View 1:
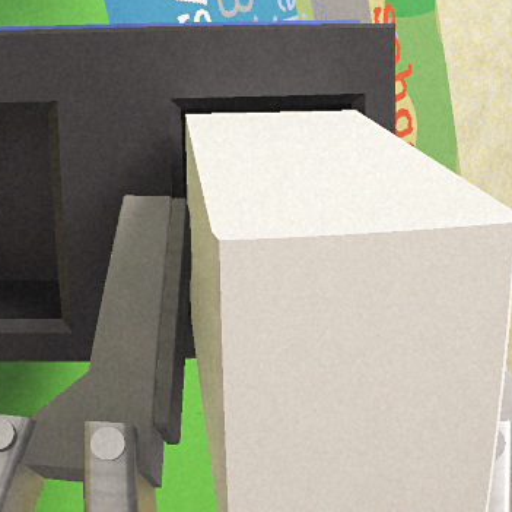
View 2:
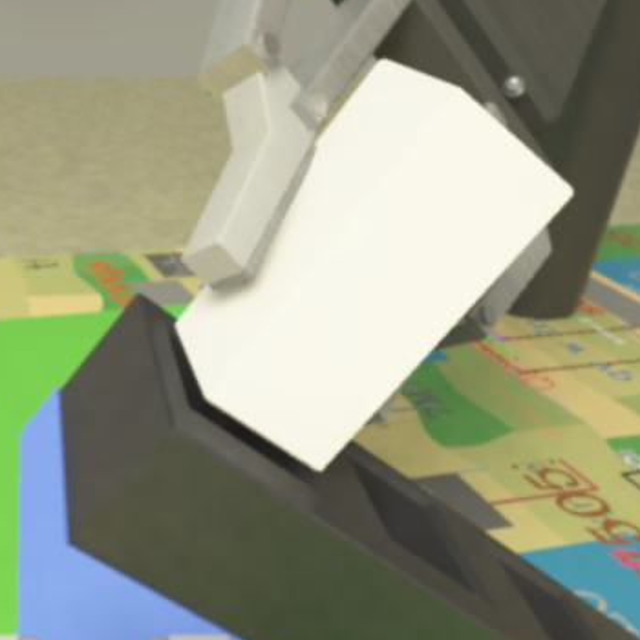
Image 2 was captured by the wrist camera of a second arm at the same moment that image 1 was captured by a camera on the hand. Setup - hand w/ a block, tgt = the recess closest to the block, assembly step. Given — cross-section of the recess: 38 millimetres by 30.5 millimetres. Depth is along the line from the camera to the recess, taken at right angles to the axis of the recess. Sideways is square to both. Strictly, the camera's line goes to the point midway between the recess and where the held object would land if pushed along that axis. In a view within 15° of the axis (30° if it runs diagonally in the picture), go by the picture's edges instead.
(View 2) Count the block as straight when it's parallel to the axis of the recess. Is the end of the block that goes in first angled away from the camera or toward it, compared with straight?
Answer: toward
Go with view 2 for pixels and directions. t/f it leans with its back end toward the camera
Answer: false
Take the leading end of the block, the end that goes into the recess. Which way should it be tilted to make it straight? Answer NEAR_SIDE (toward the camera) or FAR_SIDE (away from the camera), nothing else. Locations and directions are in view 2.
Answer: FAR_SIDE
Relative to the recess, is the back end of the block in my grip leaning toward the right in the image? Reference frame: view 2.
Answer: No
